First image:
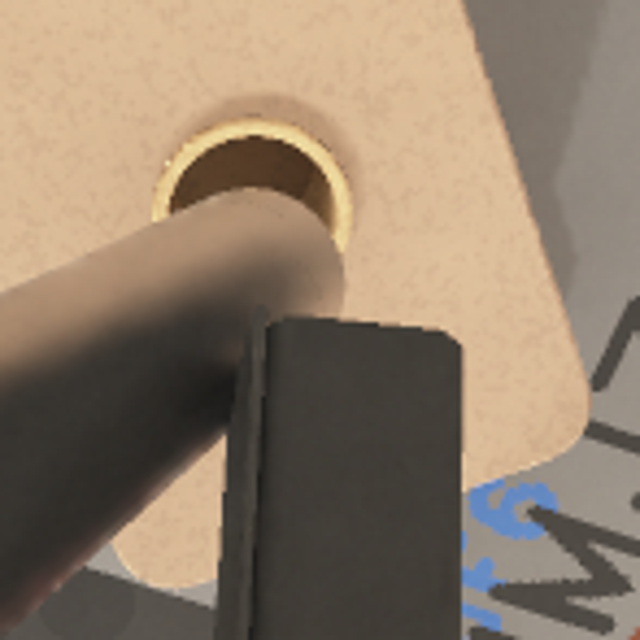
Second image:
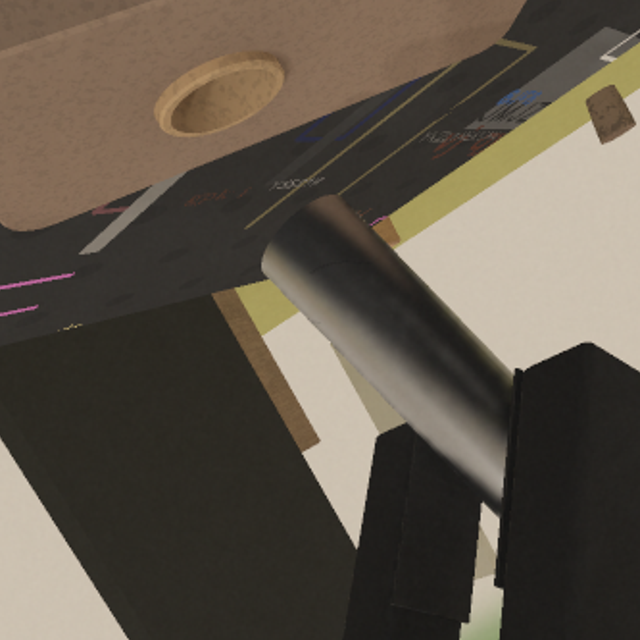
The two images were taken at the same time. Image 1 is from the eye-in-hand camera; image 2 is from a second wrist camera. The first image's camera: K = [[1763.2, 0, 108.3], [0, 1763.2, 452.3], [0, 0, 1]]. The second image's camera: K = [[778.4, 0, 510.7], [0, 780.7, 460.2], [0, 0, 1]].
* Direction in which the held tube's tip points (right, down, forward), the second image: [-0.69, -0.72, 0.03]
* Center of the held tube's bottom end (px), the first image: (251,283)
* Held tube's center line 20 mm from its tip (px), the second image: (390,326)
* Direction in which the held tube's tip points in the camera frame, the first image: [0.33, -0.26, 0.91]
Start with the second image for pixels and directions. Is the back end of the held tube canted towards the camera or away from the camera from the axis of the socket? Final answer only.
Towards
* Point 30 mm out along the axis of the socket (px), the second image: (319,276)
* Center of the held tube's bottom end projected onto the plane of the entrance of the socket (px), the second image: (229,97)
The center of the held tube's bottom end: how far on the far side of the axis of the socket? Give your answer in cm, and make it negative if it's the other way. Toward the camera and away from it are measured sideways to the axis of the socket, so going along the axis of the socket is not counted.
-0.08
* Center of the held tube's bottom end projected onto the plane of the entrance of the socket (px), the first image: (240,216)
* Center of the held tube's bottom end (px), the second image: (304,237)
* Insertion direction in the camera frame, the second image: [-0.46, -0.87, -0.15]
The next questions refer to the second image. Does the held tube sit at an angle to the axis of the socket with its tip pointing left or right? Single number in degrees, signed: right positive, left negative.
-15
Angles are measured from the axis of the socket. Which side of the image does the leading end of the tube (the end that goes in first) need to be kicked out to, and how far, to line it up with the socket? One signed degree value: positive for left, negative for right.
-15°
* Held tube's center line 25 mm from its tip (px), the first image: (170,337)
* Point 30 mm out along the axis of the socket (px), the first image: (269,307)
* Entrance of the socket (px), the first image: (252,219)
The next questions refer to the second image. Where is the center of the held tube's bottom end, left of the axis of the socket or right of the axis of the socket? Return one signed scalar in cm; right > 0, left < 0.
0.09
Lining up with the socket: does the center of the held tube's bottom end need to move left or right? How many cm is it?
0.09 cm left
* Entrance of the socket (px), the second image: (224,102)
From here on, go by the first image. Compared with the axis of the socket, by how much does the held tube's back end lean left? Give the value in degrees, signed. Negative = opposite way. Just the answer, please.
16
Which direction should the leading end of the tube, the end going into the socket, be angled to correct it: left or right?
left
